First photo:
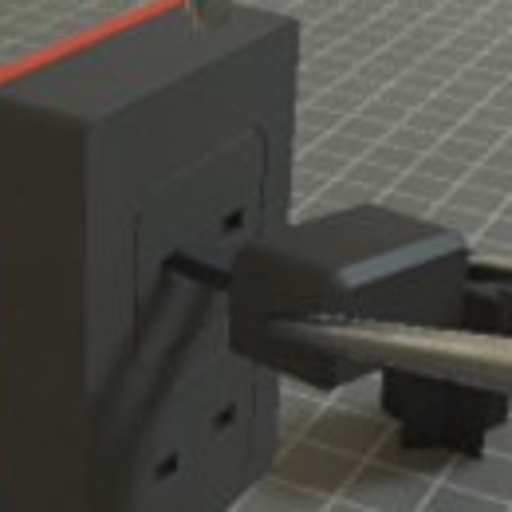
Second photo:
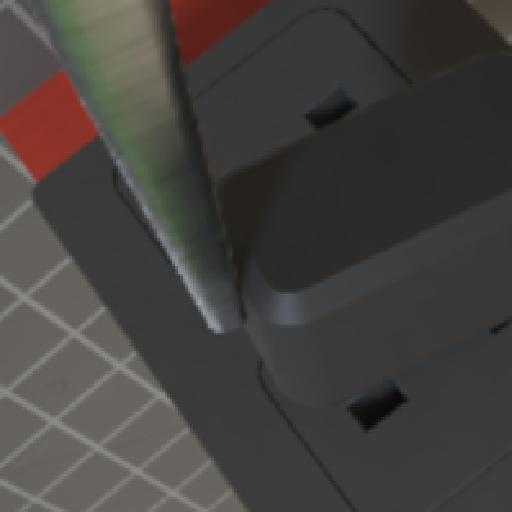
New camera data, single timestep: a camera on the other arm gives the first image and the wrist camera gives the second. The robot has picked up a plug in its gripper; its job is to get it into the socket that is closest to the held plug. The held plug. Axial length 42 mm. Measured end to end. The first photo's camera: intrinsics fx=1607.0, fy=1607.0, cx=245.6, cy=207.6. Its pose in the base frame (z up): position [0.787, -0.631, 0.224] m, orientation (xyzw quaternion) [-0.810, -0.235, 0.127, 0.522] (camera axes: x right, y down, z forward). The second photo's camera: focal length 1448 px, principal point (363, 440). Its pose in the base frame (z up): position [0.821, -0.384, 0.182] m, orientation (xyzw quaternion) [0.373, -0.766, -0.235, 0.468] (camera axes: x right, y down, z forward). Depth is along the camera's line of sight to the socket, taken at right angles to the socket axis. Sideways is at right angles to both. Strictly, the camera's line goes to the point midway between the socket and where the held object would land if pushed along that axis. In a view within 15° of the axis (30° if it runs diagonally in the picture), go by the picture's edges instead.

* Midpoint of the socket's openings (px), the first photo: (202, 245)
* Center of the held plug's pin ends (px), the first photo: (226, 246)
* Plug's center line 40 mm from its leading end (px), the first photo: (396, 309)
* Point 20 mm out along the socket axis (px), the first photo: (294, 273)
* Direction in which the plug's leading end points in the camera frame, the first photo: [-0.75, -0.26, 0.61]
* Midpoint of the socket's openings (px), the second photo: (440, 353)
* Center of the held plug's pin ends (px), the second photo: (421, 351)
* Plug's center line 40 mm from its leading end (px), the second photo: (397, 179)
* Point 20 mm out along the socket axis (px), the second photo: (403, 288)
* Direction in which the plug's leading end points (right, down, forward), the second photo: [0.10, 0.42, 0.90]
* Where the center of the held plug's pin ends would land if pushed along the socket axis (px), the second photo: (428, 363)
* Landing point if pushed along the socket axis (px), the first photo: (209, 241)
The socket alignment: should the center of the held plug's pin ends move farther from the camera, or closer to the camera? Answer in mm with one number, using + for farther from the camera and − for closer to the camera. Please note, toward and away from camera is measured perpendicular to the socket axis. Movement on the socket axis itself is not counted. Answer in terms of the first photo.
-1.9
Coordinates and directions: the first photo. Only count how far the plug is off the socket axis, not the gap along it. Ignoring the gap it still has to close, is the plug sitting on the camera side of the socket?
No
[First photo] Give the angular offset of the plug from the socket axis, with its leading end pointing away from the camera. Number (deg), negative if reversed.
11
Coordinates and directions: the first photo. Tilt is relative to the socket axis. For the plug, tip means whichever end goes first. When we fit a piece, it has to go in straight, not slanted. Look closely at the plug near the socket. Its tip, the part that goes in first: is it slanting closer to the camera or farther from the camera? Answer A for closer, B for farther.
B
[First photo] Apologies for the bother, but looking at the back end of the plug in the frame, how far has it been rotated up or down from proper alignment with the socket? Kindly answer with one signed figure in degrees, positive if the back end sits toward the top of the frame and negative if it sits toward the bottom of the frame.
-3°
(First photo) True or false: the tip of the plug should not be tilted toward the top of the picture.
True
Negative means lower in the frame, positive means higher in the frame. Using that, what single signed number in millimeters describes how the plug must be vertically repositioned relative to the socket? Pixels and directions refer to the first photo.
-1.1 mm
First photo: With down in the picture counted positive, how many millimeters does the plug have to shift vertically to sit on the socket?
1.1 mm
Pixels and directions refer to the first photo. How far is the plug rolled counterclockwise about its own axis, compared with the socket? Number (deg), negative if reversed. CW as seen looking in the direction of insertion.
-7
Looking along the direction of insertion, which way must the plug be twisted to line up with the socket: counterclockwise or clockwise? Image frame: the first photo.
counterclockwise
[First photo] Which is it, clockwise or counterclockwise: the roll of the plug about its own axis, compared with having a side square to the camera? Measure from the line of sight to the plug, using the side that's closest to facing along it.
Counterclockwise
